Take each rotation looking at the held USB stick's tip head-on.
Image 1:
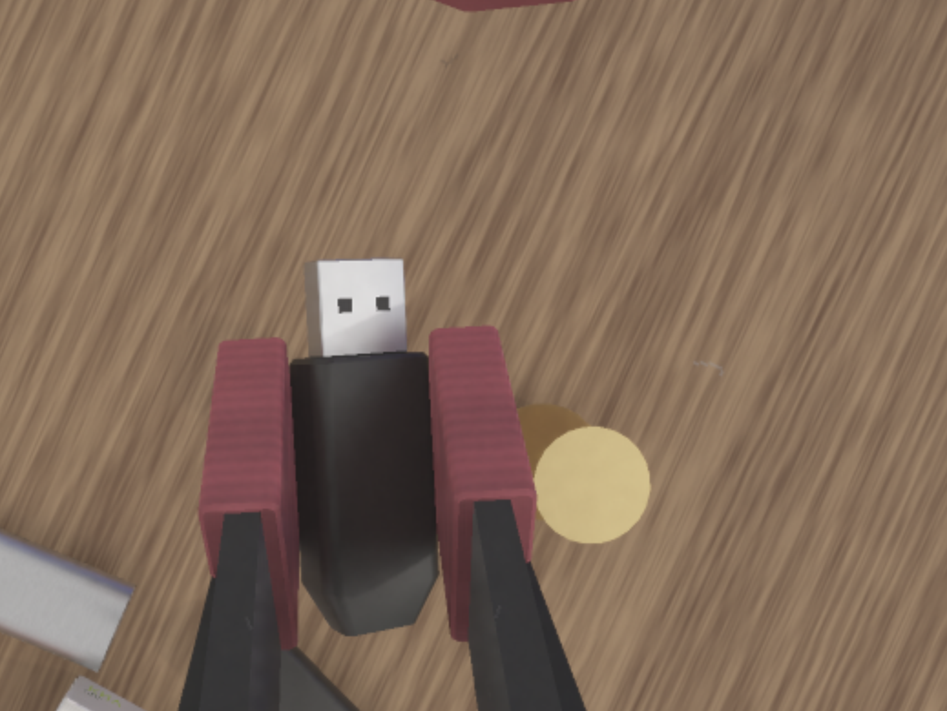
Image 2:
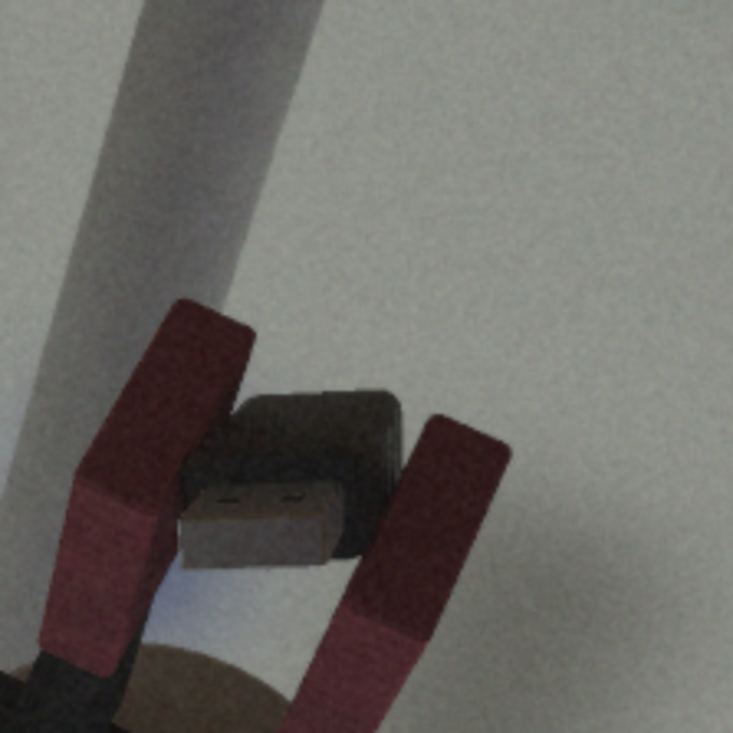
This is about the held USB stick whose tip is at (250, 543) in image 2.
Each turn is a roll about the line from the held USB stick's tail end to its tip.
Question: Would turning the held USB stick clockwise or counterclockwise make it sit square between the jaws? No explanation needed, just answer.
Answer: clockwise
